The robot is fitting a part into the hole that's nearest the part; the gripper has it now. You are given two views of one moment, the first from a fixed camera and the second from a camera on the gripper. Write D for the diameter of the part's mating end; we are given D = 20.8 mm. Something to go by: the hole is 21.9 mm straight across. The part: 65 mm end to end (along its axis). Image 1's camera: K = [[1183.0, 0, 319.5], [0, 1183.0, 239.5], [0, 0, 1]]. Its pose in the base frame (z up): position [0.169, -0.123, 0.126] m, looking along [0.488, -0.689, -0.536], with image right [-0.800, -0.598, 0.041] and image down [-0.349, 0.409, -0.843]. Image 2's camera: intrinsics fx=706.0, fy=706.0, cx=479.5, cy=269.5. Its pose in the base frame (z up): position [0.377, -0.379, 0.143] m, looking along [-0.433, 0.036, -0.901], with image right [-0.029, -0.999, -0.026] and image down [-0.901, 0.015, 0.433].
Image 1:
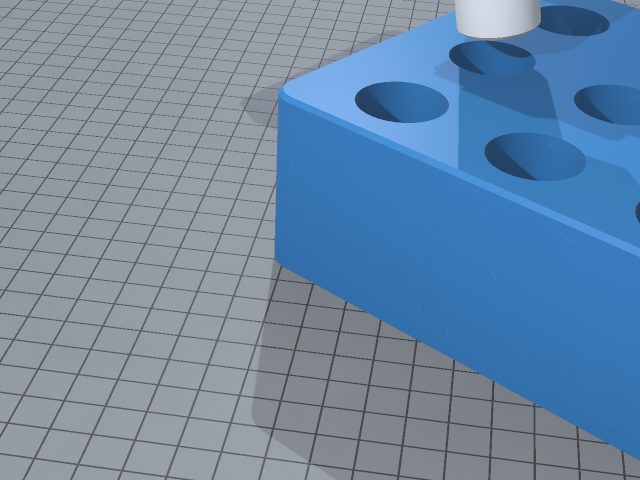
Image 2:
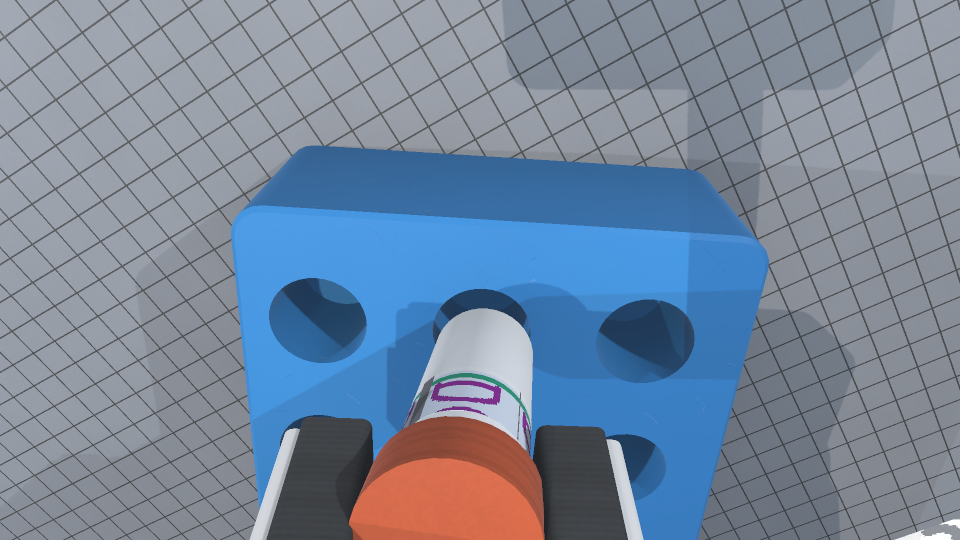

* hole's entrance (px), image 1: [492, 57]
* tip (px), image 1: [498, 27]
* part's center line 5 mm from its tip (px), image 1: [497, 7]
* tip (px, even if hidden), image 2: [484, 353]
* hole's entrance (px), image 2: [481, 332]
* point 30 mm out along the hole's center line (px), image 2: [477, 415]
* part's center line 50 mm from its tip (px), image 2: [458, 482]
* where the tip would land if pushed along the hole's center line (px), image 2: [485, 333]
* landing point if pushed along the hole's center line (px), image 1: [495, 57]
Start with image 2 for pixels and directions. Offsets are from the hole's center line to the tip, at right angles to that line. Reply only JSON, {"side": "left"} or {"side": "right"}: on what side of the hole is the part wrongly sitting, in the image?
{"side": "right"}
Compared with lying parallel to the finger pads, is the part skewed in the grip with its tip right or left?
right
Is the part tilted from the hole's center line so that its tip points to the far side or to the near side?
far side
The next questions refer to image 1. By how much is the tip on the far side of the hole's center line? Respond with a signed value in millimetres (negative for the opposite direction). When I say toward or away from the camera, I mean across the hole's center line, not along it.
0.5
